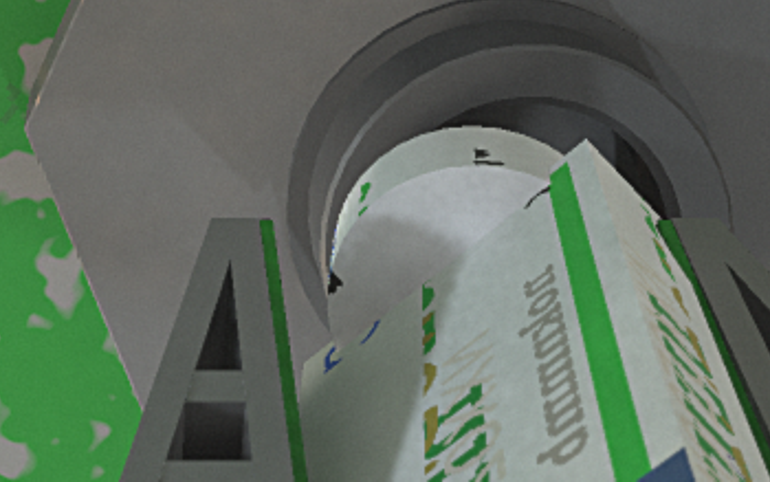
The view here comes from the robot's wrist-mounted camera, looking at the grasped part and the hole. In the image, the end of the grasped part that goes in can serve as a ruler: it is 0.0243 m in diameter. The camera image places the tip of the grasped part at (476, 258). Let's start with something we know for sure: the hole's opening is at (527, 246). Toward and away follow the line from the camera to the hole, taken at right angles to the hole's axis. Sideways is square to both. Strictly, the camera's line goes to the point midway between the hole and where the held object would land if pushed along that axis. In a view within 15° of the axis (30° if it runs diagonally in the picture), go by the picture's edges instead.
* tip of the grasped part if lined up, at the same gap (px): (537, 262)
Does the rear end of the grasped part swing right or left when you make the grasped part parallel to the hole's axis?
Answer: right
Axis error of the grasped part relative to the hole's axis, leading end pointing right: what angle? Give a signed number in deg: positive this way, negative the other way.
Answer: 9
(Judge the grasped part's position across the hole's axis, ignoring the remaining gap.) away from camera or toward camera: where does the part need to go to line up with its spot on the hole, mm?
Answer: away from camera, 3.0 mm
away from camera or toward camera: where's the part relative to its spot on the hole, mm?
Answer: toward camera, 3.0 mm
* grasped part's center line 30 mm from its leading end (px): (494, 441)
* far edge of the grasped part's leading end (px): (543, 372)
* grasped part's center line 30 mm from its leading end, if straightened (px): (581, 445)
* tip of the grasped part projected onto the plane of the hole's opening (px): (467, 242)
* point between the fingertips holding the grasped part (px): (450, 299)
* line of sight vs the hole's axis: 27°
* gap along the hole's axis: 3.4 mm
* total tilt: 11°
